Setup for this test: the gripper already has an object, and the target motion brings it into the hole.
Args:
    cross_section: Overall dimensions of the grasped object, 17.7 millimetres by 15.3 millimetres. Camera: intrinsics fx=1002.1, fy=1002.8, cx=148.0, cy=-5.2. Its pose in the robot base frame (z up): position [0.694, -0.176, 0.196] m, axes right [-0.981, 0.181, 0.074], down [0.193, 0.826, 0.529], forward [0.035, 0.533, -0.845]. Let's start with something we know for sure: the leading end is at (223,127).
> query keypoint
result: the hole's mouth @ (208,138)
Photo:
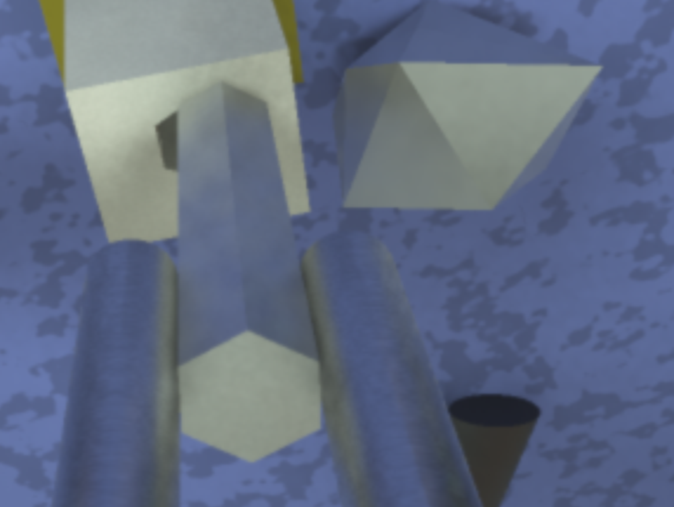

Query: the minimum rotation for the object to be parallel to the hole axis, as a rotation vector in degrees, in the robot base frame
[-14, -3, 0]
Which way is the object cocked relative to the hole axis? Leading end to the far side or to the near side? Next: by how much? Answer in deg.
far side, 14°
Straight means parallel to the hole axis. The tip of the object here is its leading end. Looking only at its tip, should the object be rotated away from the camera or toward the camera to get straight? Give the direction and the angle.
Toward the camera, 14°
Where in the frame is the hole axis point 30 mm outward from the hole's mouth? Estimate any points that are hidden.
(232,265)
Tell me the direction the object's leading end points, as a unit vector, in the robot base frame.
[-0.05, 0.25, -0.97]
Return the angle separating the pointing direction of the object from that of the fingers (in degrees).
0°
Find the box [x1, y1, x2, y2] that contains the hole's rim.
[155, 95, 259, 178]
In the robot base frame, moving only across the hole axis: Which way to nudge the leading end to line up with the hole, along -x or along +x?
+x
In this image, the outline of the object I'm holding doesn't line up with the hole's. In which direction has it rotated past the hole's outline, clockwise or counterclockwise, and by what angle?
Clockwise, 7°.
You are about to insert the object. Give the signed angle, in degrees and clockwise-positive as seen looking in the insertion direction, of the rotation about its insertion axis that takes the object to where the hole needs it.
-7°
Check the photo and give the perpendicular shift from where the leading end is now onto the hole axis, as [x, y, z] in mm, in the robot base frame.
[2.9, 5.0, 0.0]
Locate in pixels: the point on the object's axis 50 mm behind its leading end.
(240,303)
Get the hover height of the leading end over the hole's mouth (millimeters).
3.8 mm
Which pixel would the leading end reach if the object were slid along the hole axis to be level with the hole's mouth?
(220,113)
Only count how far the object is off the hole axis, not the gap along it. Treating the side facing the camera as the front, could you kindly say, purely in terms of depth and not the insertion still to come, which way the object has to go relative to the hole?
Toward the back
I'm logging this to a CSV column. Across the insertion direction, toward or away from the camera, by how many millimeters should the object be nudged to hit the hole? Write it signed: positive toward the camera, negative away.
-5.0
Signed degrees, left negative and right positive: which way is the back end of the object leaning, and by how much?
-3°
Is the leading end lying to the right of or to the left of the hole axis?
right
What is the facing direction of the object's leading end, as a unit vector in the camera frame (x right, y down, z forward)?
[0.03, -0.32, 0.95]
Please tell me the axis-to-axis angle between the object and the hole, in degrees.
15°
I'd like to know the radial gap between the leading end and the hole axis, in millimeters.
5.8 mm
